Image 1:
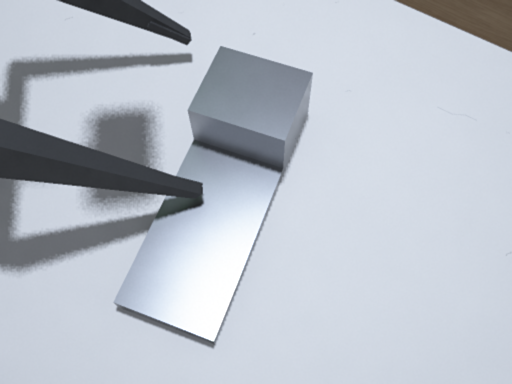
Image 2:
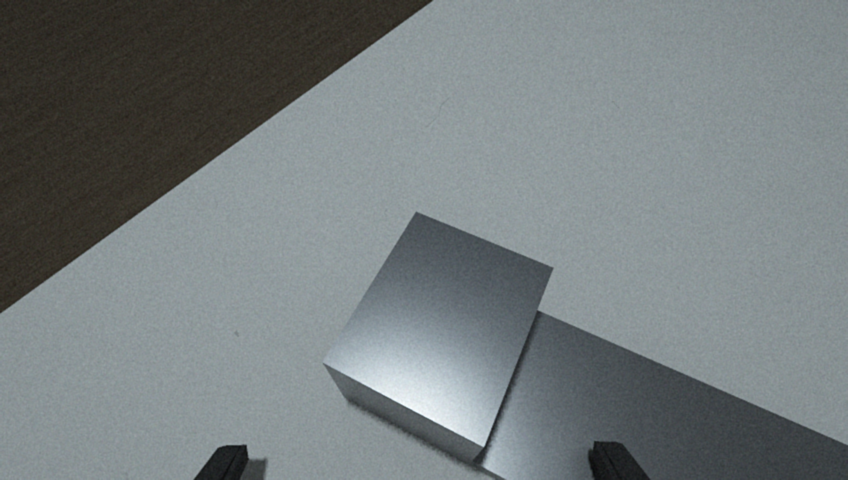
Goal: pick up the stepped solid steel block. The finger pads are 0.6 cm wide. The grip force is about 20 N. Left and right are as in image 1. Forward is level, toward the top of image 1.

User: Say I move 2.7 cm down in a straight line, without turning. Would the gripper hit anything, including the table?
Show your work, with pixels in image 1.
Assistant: Path of the gripper's tip: (194, 109) to (199, 134)
Height above the table: 1.8 cm to -1.0 cm
After 0.7 cm, a finger hits the stepped solid steel block at (198, 192).
Answer: Yes
